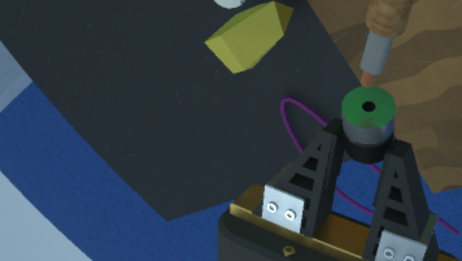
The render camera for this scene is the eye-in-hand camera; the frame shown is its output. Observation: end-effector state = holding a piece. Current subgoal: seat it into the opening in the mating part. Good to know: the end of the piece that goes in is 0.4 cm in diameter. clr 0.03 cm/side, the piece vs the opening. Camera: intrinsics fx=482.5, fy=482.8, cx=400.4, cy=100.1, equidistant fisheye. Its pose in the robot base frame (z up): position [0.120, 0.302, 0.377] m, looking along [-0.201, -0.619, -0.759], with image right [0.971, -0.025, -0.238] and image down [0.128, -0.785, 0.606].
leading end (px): [366, 83]
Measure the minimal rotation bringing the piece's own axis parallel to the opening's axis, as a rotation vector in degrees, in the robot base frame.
[1, -2, 10]
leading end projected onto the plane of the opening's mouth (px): [366, 104]
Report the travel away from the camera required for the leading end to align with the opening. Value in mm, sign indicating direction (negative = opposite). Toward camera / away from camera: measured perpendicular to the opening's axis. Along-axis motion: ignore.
-0.8
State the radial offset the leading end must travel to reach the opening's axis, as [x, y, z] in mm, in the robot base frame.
[0.9, -0.2, 0.5]
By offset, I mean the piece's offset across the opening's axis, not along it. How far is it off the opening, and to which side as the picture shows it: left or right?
0.7 mm to the left
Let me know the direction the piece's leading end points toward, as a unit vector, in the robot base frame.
[-0.32, -0.93, -0.18]
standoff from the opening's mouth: 11.1 mm
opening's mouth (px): [368, 106]
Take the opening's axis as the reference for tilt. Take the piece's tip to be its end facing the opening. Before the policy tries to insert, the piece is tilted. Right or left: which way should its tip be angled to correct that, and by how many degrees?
Right, 10 degrees
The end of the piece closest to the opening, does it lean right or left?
It leans left.
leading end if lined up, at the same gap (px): [369, 85]
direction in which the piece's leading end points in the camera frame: [-0.24, 0.58, 0.78]
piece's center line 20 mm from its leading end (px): [380, 40]
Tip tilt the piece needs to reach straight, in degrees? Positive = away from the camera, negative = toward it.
-2°
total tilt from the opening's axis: 11°
